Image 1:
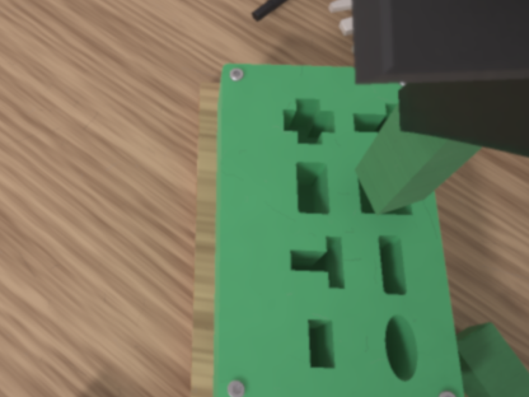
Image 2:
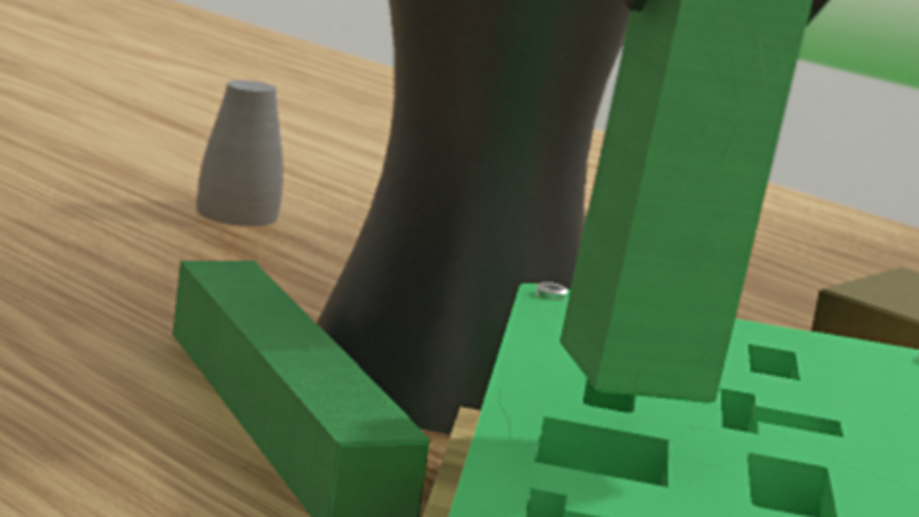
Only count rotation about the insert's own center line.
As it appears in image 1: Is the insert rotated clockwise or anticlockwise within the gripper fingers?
anticlockwise

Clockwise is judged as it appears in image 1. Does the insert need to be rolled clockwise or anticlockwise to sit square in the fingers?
clockwise

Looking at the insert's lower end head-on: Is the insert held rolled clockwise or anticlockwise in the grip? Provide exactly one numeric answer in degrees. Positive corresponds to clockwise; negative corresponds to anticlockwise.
14

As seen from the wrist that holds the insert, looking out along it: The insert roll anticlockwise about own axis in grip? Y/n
yes
